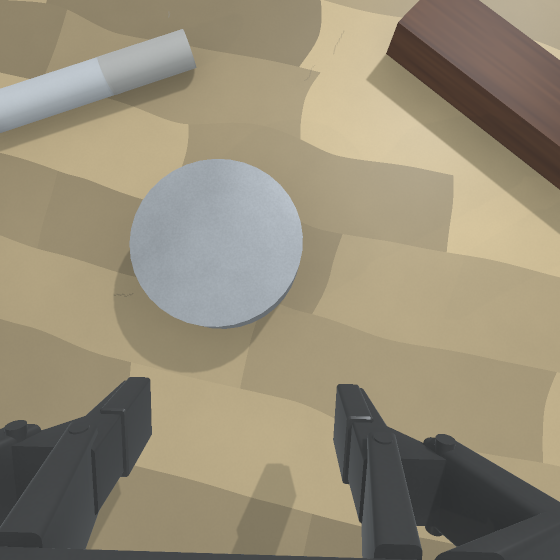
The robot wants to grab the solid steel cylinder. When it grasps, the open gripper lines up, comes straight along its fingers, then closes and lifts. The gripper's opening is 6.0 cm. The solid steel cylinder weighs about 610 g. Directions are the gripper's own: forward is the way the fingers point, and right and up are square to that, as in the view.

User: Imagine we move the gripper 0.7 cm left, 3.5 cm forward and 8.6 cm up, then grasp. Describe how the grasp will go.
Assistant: The fingers miss it, and close on air.
